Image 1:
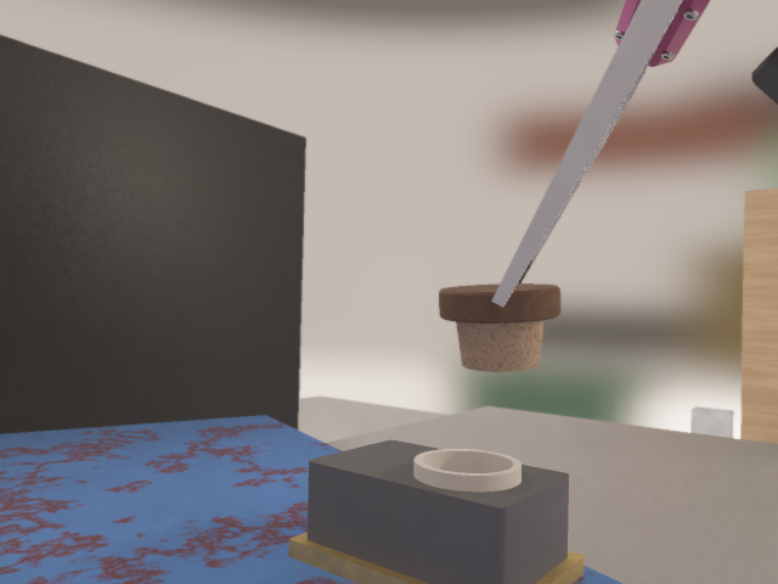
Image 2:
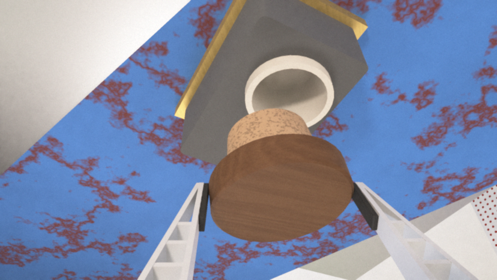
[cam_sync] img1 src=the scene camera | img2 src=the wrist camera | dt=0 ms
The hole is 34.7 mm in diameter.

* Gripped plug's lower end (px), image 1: (500, 364)
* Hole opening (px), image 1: (467, 461)
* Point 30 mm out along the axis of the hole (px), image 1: (469, 381)
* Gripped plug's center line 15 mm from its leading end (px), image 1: (499, 326)
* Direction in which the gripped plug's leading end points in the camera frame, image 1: [0.04, 1.00, 0.09]
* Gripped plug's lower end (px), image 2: (267, 138)
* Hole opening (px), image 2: (289, 100)
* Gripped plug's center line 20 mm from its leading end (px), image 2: (277, 180)
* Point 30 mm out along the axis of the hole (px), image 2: (296, 147)
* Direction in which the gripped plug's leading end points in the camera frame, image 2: [-0.14, -0.73, 0.67]
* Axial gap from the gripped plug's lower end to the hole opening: 36.1 mm
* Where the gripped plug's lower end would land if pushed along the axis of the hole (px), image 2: (262, 80)
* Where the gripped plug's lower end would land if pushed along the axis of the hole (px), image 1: (498, 455)
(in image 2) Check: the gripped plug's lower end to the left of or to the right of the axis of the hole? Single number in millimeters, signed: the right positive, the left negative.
-10.8
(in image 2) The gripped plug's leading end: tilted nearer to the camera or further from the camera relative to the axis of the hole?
Nearer
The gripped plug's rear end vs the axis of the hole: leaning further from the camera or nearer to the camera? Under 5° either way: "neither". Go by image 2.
neither
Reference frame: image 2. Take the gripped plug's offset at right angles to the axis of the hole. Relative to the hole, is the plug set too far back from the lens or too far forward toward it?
Too far forward toward the lens, 13.3 mm.
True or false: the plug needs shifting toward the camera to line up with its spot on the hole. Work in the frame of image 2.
False
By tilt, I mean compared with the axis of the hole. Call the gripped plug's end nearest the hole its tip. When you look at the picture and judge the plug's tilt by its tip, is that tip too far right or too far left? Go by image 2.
The tip is too far left.
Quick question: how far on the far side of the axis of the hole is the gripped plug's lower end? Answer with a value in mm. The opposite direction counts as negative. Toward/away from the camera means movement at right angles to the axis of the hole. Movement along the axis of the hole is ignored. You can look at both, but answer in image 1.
+12.4
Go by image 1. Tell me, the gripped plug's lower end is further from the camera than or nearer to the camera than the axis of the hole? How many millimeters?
12.4 mm further
